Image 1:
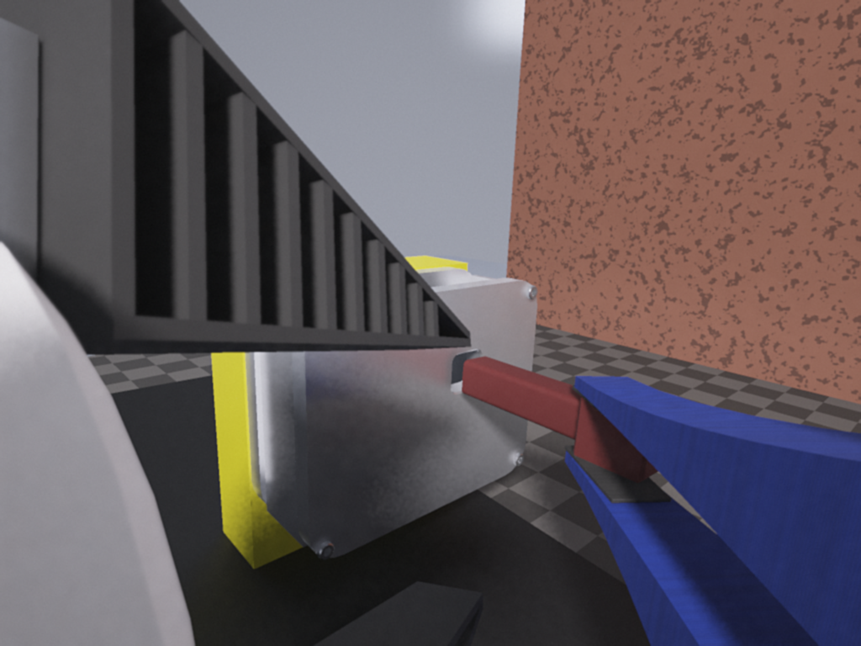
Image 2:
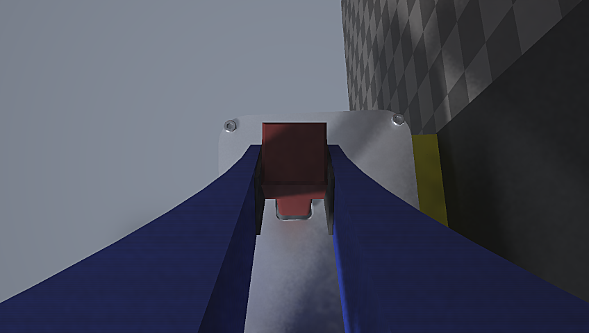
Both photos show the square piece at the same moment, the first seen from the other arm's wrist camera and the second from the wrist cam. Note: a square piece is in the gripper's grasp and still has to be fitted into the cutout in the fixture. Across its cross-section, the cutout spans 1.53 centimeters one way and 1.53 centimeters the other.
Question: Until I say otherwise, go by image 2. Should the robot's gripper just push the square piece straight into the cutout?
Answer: Not yet. Twist the square piece 3° counterclockwise, as seen from its rear end. Then guide it straight in.
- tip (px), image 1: (474, 374)
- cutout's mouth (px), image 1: (466, 371)
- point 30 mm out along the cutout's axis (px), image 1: (528, 394)
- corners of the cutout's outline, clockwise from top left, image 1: (453, 356), (481, 349), (479, 385), (451, 394)
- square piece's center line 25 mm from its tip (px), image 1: (527, 394)
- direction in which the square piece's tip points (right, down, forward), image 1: [-0.67, -0.20, 0.72]
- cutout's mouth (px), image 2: (294, 201)
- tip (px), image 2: (294, 200)
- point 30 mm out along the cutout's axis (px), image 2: (294, 187)
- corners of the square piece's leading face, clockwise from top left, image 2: (279, 184), (309, 184), (310, 215), (278, 215)
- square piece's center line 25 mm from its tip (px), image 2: (294, 187)
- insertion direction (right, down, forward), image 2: [0.00, 0.25, 0.97]
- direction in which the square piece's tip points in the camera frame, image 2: [0.00, 0.25, 0.97]
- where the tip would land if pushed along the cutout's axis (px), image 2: (294, 201)
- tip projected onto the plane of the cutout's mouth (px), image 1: (466, 371)
